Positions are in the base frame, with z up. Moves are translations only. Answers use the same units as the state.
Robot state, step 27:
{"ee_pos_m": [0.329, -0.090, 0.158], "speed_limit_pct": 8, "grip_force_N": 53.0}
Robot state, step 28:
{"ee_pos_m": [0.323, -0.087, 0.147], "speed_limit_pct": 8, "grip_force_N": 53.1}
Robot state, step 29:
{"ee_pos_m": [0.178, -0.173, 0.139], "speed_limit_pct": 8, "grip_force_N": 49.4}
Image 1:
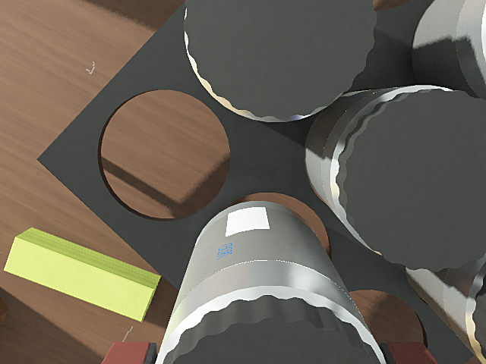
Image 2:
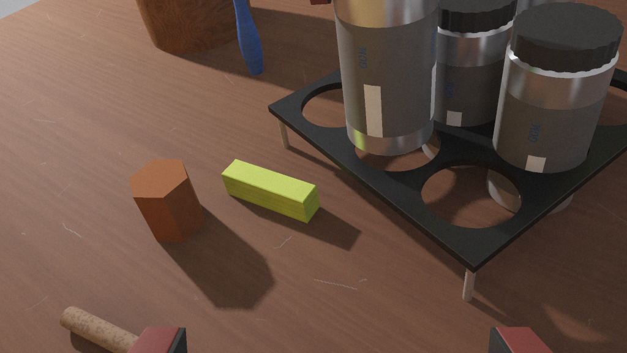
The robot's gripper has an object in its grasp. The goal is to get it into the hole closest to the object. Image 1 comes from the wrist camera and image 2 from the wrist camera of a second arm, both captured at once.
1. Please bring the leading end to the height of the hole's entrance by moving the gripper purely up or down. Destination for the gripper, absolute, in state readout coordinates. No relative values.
[0.178, -0.173, 0.129]
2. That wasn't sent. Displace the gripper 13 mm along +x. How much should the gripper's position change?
[0.013, 0.000, 0.000]
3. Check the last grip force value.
49.4 N
